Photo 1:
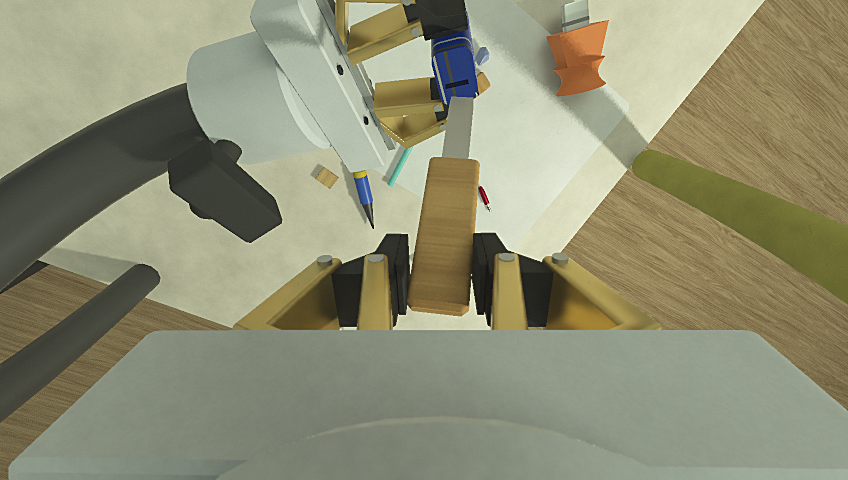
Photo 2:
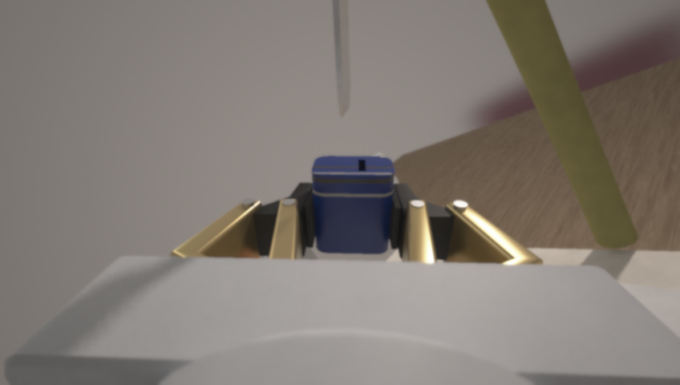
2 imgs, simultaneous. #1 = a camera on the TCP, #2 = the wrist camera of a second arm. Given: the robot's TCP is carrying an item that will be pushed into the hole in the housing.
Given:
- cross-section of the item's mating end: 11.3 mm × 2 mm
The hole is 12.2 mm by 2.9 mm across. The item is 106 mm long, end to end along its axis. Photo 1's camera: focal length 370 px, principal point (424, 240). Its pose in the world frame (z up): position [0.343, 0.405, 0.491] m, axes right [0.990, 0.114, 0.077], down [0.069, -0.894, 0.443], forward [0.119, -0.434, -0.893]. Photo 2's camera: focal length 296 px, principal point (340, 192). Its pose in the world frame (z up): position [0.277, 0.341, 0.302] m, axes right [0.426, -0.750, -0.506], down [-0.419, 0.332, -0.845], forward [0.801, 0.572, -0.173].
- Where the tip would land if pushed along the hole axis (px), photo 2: (345, 162)
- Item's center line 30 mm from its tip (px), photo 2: (341, 16)
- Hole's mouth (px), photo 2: (362, 165)

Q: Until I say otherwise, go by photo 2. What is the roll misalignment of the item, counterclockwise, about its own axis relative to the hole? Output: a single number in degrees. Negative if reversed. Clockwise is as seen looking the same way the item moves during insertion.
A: -12
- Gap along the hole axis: 20 mm
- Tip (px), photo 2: (344, 111)
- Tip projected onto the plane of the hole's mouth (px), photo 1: (460, 71)
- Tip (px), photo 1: (462, 97)
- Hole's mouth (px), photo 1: (456, 84)
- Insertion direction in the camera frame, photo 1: [0.00, -0.86, 0.51]
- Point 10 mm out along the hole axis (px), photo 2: (362, 140)

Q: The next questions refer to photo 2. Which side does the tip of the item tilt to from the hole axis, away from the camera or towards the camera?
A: Away

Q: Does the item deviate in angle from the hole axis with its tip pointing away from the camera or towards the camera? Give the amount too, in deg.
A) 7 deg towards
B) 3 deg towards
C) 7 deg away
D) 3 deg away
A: C

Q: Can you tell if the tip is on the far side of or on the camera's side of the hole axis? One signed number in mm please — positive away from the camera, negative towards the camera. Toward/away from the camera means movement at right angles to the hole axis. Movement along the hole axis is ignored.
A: 3

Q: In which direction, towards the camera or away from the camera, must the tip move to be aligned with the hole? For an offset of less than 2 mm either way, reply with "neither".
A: Towards
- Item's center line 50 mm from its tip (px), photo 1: (452, 179)
